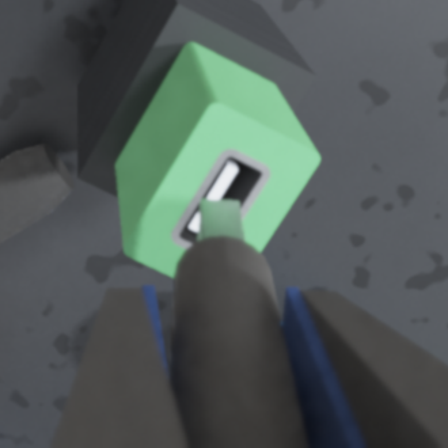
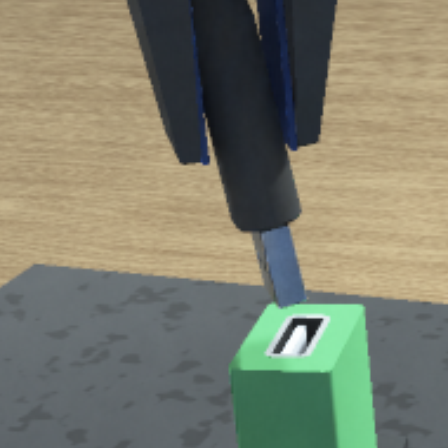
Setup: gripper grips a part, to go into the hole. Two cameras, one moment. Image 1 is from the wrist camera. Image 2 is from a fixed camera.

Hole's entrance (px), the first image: (220, 204)
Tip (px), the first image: (216, 248)
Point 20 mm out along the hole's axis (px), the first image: (250, 296)
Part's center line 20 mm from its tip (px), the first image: (224, 338)
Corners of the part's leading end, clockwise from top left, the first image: (199, 197), (239, 200), (233, 297), (194, 294)
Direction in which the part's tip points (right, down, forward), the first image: [0.11, -0.20, 0.97]
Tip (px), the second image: (285, 293)
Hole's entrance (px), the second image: (298, 335)
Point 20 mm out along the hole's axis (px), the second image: (285, 210)
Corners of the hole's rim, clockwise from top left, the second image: (292, 317), (324, 318), (304, 354), (271, 353)
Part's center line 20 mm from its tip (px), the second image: (253, 165)
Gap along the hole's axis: 8 mm
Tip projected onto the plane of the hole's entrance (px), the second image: (290, 341)
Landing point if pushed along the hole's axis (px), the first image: (207, 216)

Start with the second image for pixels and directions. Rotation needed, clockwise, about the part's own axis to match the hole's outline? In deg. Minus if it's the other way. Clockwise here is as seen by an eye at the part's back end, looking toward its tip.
+27

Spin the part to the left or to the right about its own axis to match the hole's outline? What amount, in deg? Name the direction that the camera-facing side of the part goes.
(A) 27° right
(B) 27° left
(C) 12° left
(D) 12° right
B

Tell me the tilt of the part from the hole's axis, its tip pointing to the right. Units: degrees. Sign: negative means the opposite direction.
+8

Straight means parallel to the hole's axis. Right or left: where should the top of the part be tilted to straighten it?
right

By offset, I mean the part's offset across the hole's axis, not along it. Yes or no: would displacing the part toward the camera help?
No

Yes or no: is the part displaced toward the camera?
Yes

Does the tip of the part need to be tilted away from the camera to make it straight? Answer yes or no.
yes

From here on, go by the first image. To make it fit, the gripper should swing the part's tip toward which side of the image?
Left

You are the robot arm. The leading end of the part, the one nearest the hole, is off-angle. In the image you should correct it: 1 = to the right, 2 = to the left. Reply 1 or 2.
2

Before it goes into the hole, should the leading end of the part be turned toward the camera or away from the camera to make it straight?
toward

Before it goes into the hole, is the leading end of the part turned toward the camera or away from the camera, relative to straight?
away
